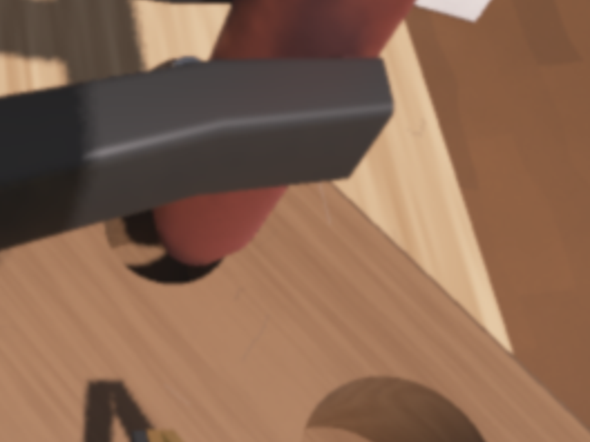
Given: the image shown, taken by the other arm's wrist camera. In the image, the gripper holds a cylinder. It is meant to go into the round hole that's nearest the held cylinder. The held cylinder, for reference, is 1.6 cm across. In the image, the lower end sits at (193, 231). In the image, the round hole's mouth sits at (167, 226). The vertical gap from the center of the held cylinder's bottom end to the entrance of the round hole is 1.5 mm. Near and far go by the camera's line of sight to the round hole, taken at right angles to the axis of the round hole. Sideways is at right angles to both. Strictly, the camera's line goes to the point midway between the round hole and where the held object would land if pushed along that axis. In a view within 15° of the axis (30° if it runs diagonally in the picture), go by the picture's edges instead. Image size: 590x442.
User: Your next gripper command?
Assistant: Swing the cylinder's top 3 deg away from the camera, pivoting on its lower end. Shift the cylinder 4.0 mm left. Then guide it straight in.
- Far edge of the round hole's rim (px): (189, 176)
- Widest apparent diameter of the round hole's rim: 128 px
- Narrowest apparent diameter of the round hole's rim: 111 px
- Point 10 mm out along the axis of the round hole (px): (179, 197)
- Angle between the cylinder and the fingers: 90 deg
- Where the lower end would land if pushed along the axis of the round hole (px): (191, 235)
